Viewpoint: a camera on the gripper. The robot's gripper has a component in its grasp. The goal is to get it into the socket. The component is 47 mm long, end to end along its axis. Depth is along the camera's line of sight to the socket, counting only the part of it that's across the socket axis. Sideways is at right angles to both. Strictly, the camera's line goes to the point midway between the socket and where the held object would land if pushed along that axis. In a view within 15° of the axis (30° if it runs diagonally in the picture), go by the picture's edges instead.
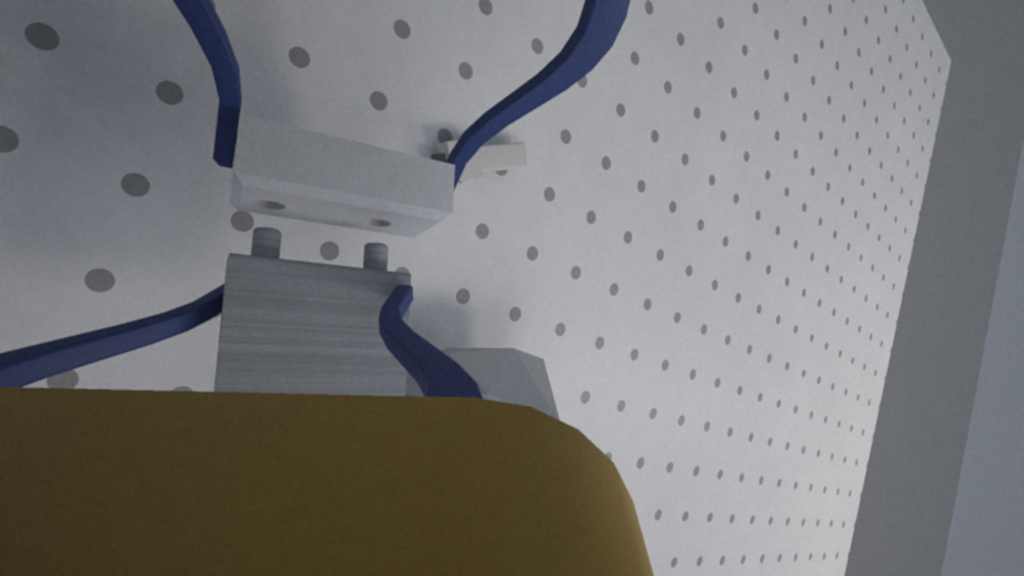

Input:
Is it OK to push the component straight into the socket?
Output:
Yes. It's lined up and straight, so slide it straight in.

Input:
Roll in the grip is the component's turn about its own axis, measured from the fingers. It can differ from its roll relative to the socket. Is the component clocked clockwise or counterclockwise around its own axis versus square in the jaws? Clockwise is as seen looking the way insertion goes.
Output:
clockwise
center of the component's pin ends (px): (324, 237)
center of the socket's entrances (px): (326, 214)
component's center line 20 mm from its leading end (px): (319, 311)
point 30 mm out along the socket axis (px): (317, 325)
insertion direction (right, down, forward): [0.03, -0.99, 0.14]
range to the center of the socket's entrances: 15.4 cm
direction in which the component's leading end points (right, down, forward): [0.02, -0.99, 0.14]
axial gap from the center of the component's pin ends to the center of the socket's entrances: 6.4 mm
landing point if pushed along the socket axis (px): (326, 214)
